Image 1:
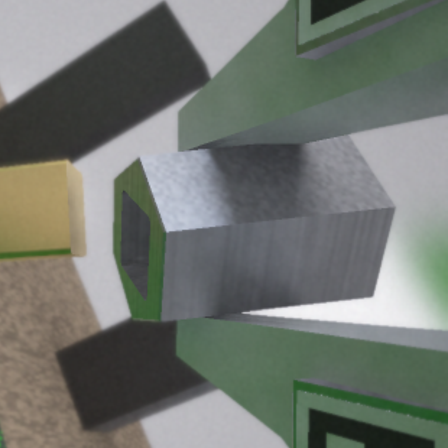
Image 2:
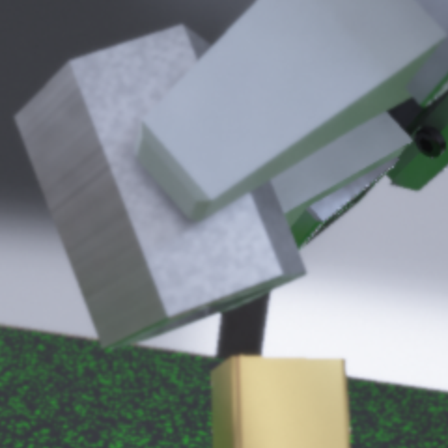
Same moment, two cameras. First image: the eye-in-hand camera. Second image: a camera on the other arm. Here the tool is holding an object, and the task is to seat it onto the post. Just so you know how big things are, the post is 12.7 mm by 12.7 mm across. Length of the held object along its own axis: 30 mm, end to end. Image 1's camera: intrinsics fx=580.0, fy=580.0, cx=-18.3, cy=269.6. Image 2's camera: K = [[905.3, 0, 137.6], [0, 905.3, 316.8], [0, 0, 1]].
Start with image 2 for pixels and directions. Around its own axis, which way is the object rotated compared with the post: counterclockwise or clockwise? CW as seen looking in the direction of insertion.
counterclockwise
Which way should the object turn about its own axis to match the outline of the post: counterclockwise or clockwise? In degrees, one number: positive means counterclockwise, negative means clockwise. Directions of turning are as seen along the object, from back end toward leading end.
-29
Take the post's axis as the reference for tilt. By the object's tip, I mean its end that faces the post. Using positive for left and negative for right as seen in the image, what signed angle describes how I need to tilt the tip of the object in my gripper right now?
20°
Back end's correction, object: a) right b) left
a
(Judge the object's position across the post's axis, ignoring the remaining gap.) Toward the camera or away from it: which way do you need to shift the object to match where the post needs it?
Toward
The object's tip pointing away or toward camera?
away
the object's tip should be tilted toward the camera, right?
yes
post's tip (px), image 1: (77, 211)
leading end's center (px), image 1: (134, 243)
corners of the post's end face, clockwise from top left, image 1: (65, 158), (82, 174), (87, 256), (70, 253)
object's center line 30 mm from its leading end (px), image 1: (330, 222)
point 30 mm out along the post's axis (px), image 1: (315, 189)
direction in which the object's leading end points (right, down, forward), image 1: [-0.99, 0.11, -0.03]
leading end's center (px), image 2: (207, 312)
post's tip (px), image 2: (275, 365)
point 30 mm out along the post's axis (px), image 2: (267, 118)
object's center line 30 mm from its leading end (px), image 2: (118, 83)
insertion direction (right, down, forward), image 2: [0.00, 0.98, -0.20]
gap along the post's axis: 7.0 mm
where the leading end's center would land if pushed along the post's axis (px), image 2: (208, 370)
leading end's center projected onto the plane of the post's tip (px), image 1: (86, 247)
